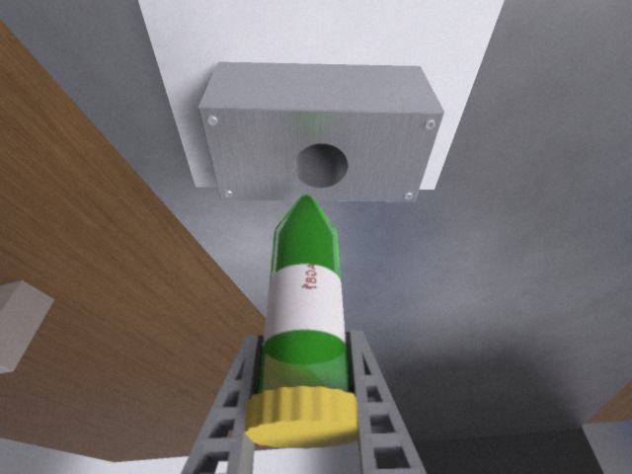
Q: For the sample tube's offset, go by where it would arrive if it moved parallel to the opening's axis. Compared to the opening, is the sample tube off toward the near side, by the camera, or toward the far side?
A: Toward the near side, 1.0 mm.

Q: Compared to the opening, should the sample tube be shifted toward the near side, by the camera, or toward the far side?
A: Toward the far side, 1.0 mm.

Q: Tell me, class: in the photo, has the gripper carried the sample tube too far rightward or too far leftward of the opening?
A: It has carried it too far leftward.

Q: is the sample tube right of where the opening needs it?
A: no

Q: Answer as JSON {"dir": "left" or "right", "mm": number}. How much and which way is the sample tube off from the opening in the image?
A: {"dir": "left", "mm": 7.7}
